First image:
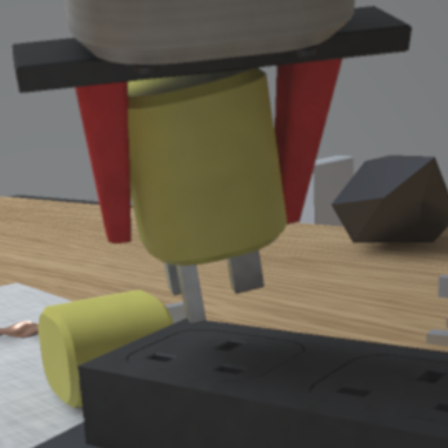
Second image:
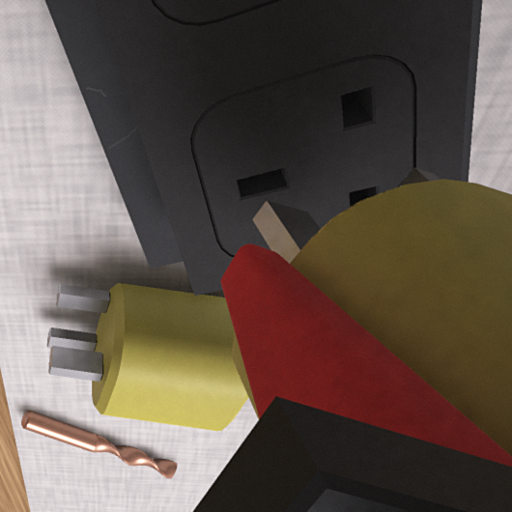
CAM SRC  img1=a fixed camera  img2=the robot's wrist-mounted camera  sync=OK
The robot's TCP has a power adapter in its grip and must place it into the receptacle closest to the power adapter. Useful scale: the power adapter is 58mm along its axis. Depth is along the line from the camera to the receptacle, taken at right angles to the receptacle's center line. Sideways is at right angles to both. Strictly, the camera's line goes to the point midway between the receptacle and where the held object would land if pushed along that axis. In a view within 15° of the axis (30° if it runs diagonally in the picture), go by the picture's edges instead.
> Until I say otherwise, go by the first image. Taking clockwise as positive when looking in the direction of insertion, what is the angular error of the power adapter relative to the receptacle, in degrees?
43°
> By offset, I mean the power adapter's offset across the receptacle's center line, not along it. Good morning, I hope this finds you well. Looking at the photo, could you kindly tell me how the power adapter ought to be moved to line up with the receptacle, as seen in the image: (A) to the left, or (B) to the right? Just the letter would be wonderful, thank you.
A
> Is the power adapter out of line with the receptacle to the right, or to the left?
right
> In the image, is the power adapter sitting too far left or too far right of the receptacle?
Right
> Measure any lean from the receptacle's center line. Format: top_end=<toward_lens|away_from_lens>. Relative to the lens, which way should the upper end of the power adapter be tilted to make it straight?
top_end=away_from_lens
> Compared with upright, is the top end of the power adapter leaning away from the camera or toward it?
toward
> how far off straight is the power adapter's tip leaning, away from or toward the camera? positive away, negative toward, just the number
+8°
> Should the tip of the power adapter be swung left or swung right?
It should be swung left.
